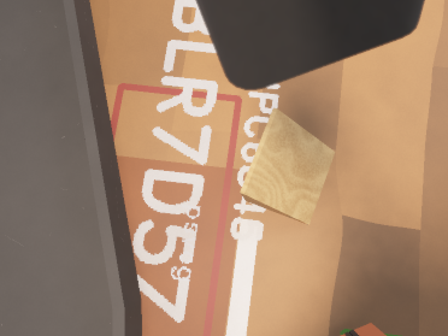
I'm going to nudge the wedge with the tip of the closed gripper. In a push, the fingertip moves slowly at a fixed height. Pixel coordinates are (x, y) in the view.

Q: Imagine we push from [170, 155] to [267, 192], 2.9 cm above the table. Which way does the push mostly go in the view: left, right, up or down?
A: right

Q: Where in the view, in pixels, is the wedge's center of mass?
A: [282, 169]

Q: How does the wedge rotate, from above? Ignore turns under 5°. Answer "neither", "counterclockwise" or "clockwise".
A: counterclockwise
